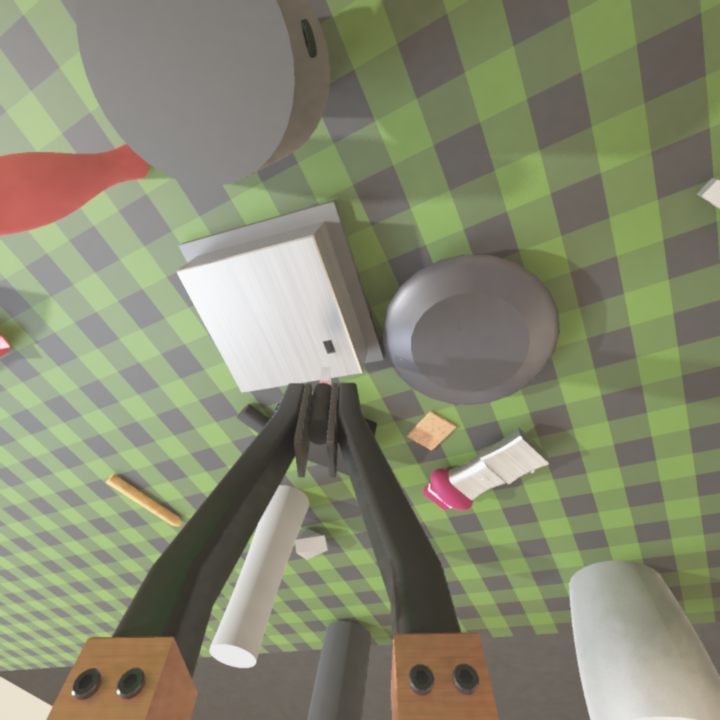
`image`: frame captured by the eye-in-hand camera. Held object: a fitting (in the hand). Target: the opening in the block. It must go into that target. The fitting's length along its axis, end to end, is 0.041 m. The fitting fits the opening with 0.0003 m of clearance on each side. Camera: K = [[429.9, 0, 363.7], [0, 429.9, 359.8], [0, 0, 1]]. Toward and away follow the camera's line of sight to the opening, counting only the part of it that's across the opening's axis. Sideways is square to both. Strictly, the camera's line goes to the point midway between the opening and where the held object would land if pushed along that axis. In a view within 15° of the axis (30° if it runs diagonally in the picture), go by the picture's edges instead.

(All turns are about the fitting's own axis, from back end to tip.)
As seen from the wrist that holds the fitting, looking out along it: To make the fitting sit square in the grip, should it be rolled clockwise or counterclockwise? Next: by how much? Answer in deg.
0°
